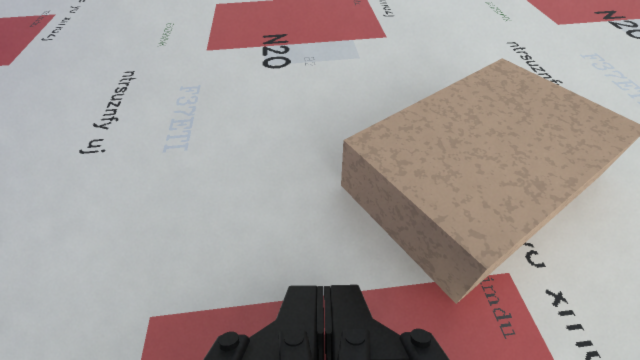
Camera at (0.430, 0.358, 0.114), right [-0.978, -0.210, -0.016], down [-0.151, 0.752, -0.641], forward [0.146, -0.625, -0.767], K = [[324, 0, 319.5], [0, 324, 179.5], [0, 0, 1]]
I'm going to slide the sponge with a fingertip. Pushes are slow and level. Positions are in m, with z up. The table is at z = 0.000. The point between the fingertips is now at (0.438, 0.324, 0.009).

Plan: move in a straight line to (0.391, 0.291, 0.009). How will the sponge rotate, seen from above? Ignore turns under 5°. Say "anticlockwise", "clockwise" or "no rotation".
anticlockwise

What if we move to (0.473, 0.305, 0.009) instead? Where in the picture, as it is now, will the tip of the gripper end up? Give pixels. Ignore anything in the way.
(241, 237)

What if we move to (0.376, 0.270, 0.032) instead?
(533, 164)

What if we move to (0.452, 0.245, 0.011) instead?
(328, 133)
